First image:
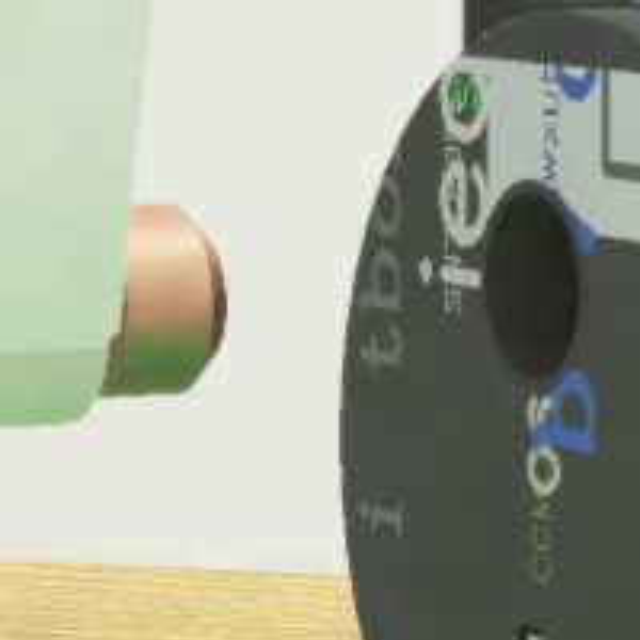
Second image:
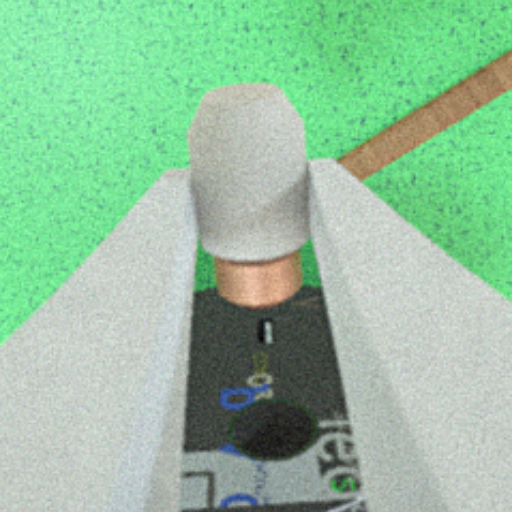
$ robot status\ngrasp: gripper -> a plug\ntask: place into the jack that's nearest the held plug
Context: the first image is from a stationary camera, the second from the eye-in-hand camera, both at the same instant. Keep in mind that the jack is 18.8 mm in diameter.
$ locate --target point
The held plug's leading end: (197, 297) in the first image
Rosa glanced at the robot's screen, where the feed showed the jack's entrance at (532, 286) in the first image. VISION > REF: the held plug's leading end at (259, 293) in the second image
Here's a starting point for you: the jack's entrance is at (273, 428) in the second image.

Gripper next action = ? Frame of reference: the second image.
It's lined up and straight, so push it straight in.
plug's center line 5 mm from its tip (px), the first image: (149, 299)
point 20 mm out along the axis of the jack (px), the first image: (353, 292)
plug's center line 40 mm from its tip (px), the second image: (243, 112)
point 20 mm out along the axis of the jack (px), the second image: (266, 357)
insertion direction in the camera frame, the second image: [0.11, 0.92, 0.38]
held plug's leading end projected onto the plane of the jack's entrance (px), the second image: (273, 428)
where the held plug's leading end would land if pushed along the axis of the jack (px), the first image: (532, 285)
